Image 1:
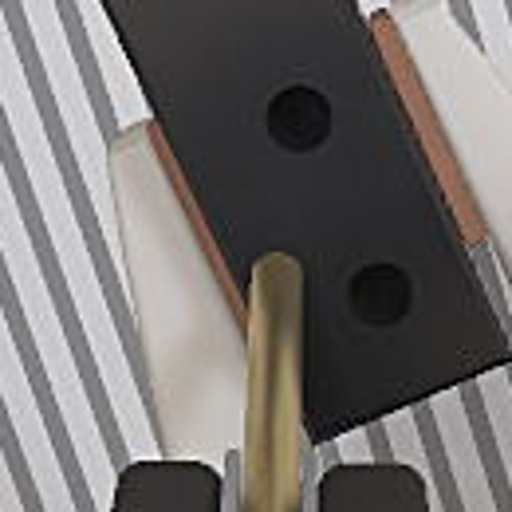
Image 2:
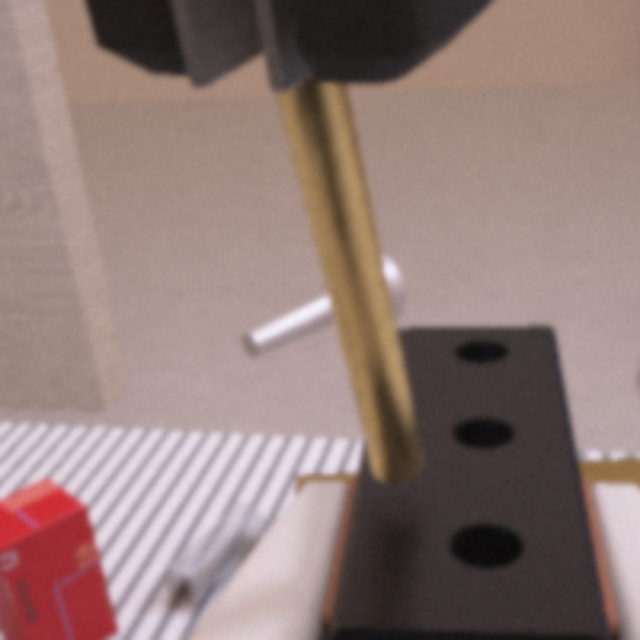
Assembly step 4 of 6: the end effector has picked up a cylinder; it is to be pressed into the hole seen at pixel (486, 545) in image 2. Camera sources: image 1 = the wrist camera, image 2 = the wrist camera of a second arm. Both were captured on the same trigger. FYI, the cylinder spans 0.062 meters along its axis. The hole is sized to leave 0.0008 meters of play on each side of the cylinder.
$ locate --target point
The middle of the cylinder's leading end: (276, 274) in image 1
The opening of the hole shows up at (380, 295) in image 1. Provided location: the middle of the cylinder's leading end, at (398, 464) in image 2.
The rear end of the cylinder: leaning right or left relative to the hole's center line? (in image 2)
Left

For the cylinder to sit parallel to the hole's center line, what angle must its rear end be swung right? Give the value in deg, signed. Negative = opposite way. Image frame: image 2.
+7

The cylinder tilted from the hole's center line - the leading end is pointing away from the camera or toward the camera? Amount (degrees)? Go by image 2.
Away, 14°

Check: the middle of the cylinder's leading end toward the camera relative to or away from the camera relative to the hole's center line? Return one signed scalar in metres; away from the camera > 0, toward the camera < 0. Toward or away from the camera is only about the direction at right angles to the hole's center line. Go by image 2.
+0.006

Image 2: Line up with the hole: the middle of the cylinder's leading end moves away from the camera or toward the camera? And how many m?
Toward, 0.006 m
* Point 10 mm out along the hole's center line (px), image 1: (384, 323)
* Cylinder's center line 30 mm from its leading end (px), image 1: (271, 469)
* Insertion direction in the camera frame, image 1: [0.03, -0.24, 0.97]
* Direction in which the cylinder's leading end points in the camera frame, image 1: [0.03, -0.49, 0.87]
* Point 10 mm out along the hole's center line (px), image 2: (487, 437)
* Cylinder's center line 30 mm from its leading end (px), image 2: (322, 138)
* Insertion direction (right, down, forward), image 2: [0.07, 0.86, 0.50]
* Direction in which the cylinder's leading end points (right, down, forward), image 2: [0.20, 0.71, 0.68]
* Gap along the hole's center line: 0.004 m
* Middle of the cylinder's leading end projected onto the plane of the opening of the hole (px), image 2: (399, 499)
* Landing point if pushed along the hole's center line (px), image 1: (277, 265)

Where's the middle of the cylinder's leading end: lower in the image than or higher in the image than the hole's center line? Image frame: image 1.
Higher

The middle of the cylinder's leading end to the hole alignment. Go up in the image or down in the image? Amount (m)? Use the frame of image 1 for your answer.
Down, 0.003 m
